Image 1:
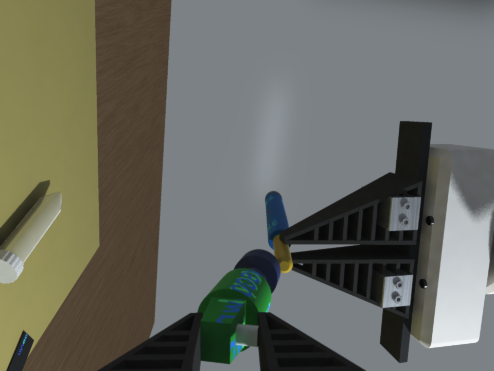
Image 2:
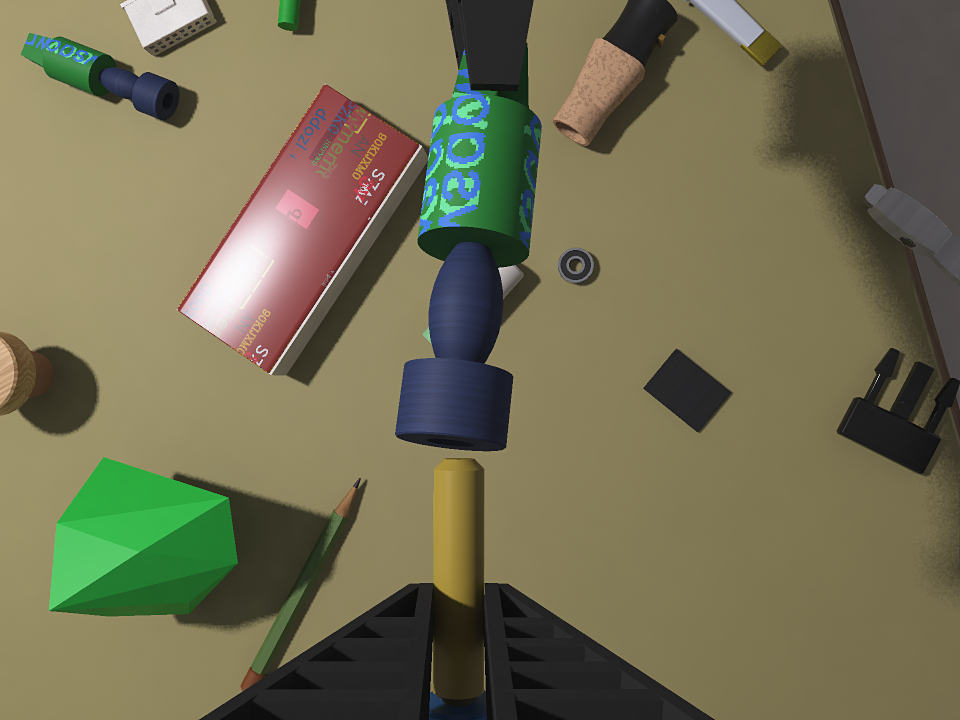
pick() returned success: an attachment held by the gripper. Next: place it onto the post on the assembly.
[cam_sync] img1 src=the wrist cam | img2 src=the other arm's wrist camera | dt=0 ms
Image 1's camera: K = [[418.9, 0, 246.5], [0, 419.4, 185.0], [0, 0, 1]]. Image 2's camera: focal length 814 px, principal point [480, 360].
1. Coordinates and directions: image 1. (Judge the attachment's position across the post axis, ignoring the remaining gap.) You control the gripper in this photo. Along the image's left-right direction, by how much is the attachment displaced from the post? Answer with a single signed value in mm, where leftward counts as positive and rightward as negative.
+11 mm
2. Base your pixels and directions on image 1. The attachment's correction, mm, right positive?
11 mm
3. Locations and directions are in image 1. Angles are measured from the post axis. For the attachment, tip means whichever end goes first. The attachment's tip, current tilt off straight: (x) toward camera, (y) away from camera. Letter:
y
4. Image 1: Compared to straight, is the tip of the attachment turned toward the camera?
No
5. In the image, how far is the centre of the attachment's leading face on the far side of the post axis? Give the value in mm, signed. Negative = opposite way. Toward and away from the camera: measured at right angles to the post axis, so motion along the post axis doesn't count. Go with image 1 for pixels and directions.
0
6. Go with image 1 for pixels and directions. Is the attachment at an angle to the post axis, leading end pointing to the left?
no
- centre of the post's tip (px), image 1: [284, 266]
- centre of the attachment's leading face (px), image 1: [259, 270]
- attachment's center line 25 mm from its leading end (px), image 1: [249, 286]
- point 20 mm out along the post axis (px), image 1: [287, 284]
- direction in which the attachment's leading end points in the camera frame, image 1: [0.19, -0.06, 0.98]
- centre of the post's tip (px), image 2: [459, 458]
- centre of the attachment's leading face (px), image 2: [450, 442]
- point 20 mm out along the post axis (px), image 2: [459, 333]
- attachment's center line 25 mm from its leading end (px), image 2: [466, 305]
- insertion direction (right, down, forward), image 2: [0.00, 1.00, -0.06]
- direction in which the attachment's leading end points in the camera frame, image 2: [-0.11, 0.97, -0.22]
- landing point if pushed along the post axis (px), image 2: [450, 454]
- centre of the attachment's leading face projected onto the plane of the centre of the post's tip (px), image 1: [259, 268]
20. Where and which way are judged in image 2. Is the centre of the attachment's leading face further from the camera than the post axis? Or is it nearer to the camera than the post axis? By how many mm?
11 mm further
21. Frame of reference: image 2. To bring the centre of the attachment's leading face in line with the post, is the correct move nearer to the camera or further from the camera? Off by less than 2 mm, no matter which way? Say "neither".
nearer
